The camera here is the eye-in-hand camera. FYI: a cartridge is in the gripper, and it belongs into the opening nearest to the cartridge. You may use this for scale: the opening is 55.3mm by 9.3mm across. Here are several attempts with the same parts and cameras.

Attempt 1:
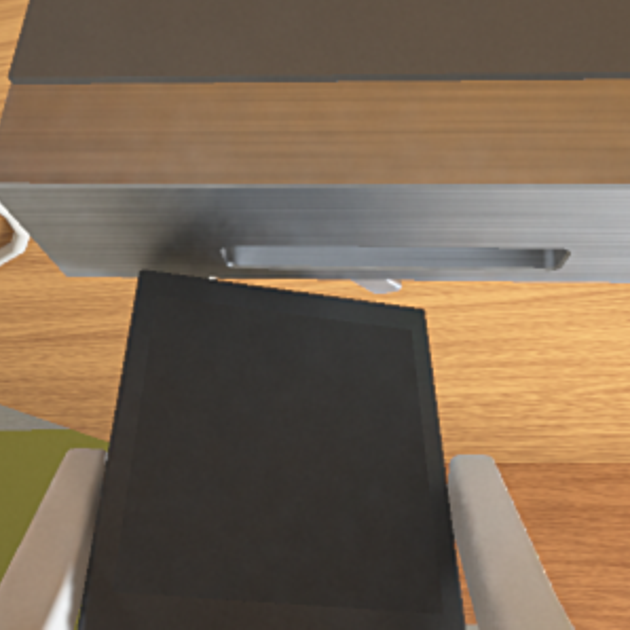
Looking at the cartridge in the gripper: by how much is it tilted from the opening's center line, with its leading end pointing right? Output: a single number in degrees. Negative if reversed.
-2
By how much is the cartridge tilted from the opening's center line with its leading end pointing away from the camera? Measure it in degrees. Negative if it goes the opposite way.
+12
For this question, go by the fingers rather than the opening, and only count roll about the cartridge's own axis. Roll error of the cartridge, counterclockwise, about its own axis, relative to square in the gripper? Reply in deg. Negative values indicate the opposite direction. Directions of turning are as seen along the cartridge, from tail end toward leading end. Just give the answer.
-13
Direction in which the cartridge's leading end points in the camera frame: [0.01, -0.72, 0.69]
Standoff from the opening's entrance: 1.8 mm

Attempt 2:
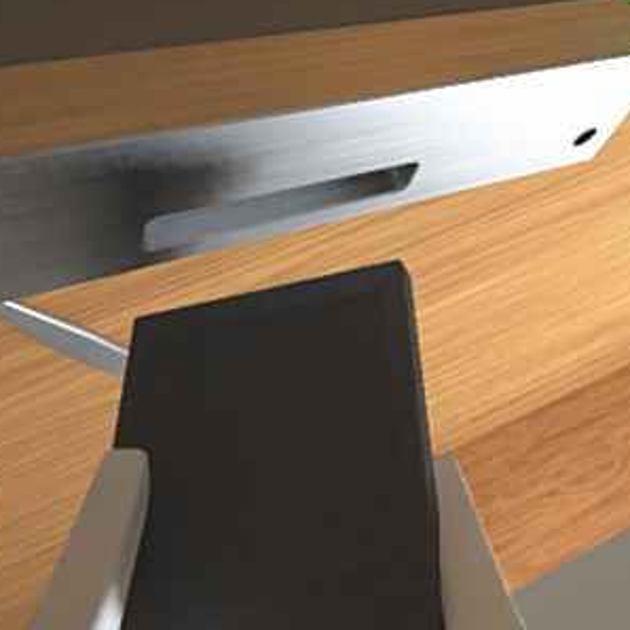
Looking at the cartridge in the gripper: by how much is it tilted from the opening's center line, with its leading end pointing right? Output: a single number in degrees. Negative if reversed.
+22
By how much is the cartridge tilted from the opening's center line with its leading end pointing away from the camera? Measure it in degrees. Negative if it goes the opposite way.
+11
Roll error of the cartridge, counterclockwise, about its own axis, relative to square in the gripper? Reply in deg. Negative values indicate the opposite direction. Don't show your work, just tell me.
+24
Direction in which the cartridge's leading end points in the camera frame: [0.01, -0.72, 0.69]
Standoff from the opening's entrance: 11.2 mm

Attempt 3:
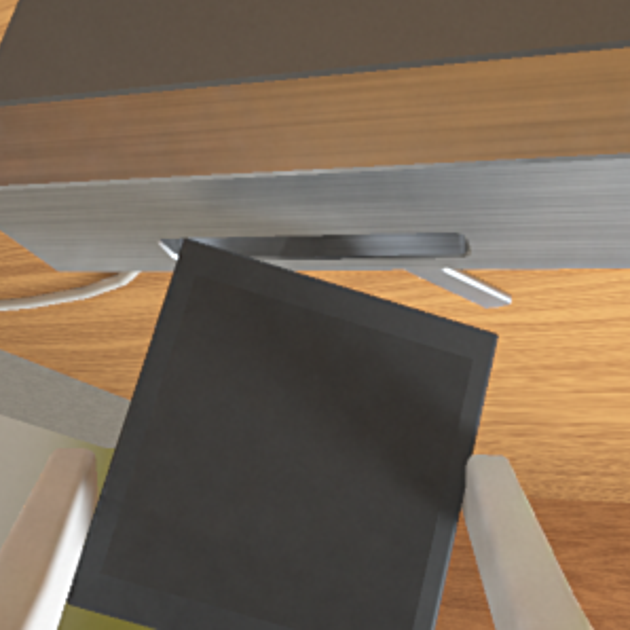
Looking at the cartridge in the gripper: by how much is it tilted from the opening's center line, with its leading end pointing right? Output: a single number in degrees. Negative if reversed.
+10
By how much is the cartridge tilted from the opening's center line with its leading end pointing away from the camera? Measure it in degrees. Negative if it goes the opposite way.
-18
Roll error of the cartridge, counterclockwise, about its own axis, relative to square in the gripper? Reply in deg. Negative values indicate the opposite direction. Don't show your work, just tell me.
-6
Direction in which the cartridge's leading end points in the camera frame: [0.28, -0.93, 0.24]
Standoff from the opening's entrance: 8.3 mm

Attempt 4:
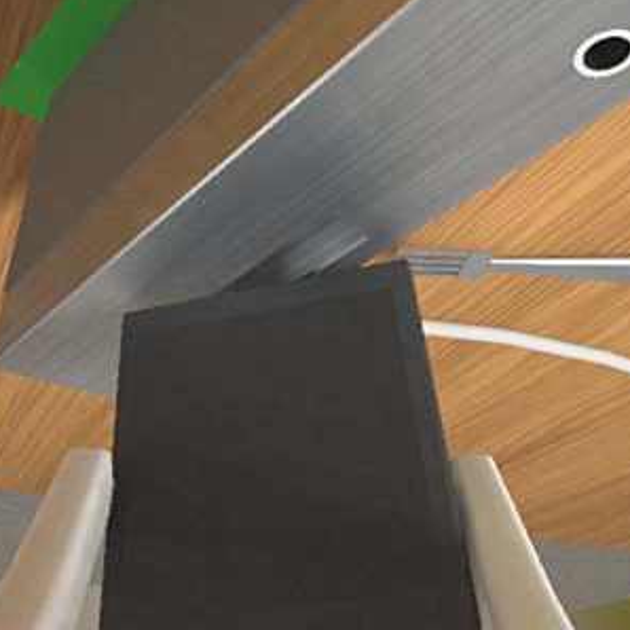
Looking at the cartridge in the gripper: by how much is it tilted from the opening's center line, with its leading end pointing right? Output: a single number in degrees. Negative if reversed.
-2
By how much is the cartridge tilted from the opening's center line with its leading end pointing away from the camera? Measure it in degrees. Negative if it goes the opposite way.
-1
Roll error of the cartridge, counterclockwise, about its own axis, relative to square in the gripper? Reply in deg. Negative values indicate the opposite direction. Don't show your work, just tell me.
+16
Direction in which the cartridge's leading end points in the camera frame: [-0.07, -0.76, 0.64]
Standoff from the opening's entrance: 2.1 mm

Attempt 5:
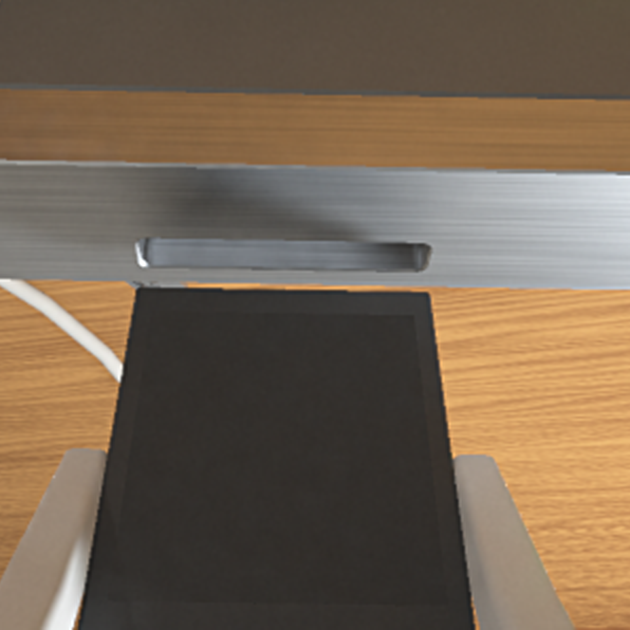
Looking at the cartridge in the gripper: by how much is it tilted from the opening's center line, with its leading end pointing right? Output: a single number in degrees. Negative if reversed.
0
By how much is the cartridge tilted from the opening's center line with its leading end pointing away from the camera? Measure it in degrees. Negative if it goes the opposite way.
0
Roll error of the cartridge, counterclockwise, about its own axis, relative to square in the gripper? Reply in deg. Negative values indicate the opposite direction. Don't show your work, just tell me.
0
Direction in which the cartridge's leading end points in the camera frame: [0.01, -0.72, 0.69]
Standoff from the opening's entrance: 9.2 mm

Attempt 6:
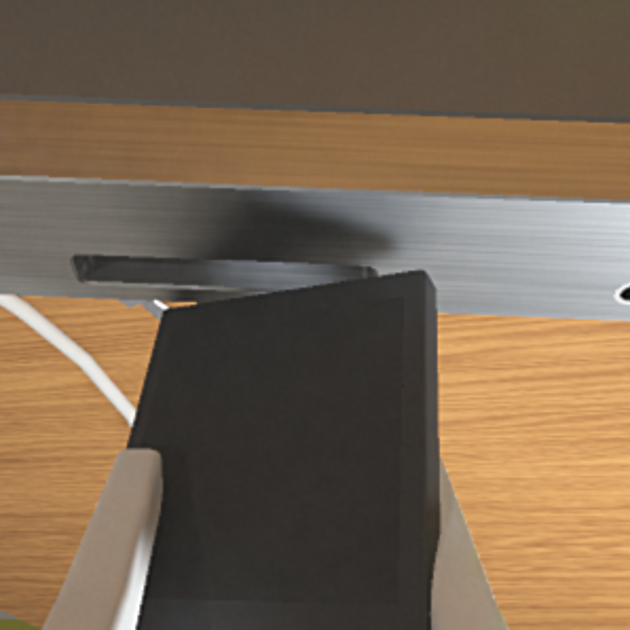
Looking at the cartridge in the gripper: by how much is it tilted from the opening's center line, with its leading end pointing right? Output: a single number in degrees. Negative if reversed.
+5
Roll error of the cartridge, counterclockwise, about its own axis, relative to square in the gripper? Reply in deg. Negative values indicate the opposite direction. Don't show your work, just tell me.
+27
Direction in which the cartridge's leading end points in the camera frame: [0.12, -0.71, 0.69]
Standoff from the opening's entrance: 3.2 mm

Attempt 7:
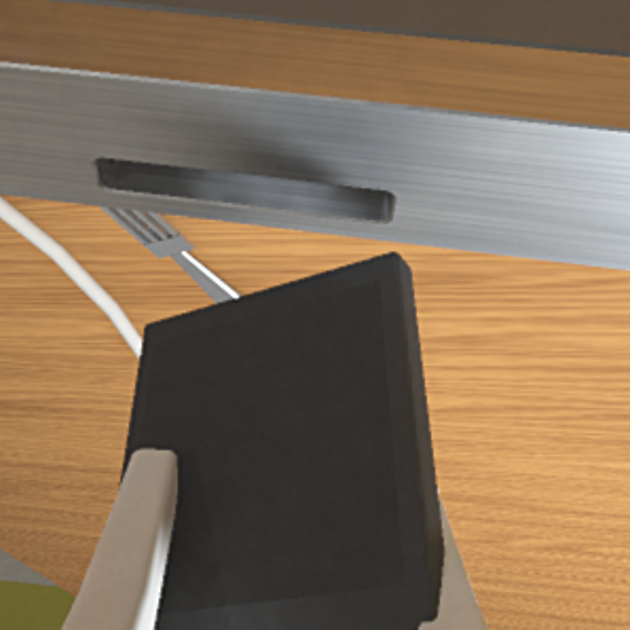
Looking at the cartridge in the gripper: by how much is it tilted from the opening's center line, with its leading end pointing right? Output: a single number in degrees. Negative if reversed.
-7
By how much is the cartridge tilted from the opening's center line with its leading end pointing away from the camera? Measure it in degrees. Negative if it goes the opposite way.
+1
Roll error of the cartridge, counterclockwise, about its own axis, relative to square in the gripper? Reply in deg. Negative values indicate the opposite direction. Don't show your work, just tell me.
+30
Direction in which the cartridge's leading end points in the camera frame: [0.01, -0.72, 0.69]
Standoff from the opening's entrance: 14.0 mm

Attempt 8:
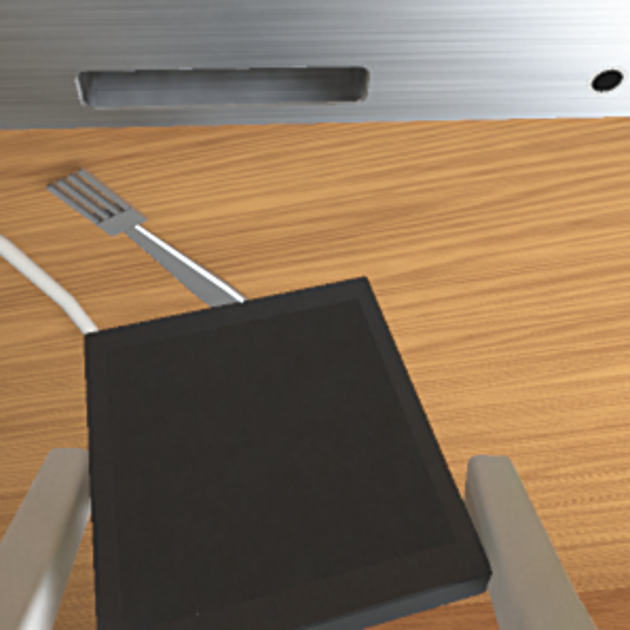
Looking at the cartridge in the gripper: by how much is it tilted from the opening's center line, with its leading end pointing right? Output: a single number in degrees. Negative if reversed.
-11
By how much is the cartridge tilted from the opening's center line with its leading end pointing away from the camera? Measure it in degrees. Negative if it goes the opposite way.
+8
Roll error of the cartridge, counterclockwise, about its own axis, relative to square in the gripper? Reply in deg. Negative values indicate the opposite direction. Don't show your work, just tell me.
+1
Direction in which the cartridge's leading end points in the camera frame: [-0.25, -0.60, 0.76]
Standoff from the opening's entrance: 34.1 mm
